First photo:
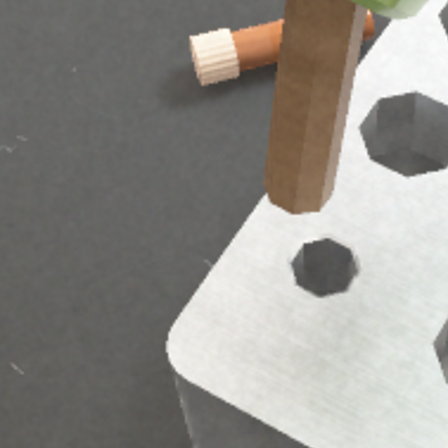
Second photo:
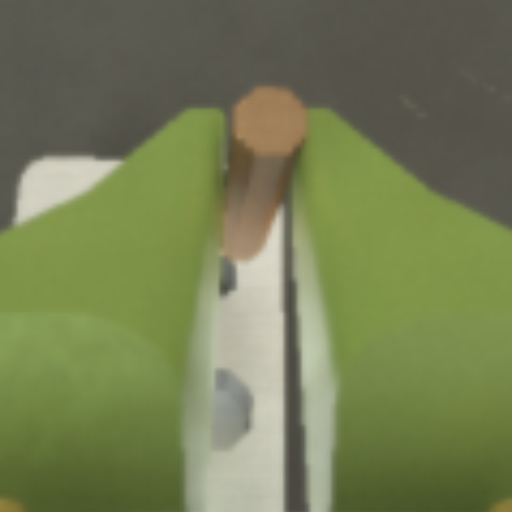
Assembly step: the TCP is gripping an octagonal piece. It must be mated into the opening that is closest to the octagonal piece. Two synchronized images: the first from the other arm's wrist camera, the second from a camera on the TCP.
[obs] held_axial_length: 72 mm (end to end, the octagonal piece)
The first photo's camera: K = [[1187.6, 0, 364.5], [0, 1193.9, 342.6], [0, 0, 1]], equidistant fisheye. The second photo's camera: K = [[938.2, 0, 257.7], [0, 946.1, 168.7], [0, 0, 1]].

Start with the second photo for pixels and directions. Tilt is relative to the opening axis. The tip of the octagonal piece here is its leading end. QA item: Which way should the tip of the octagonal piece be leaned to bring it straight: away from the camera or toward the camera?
The tip should be leaned 11° toward the camera.
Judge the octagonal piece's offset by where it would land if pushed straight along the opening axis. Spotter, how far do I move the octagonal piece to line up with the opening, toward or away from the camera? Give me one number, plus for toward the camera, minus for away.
+1.1 mm
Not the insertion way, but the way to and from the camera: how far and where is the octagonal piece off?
1.1 mm too far from the camera
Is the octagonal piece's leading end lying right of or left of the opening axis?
Right
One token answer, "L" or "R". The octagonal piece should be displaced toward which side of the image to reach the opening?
L
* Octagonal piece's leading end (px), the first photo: [297, 189]
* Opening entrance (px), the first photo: [324, 265]
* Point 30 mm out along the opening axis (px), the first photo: [325, 152]
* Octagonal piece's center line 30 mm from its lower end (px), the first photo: [323, 25]
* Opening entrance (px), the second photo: [216, 275]
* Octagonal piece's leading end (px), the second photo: [240, 239]
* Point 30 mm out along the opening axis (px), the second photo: [223, 217]
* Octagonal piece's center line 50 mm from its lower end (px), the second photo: [259, 168]
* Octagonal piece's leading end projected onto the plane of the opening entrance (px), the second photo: [234, 273]
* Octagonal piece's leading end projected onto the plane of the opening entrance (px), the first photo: [299, 256]
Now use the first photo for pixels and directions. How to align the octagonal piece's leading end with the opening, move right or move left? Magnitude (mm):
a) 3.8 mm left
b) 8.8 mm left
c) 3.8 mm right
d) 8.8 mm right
c
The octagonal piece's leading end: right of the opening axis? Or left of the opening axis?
Left
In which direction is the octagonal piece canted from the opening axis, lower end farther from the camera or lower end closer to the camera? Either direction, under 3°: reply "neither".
Closer
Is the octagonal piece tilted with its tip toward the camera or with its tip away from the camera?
It's tilted 9° with its tip toward the camera.
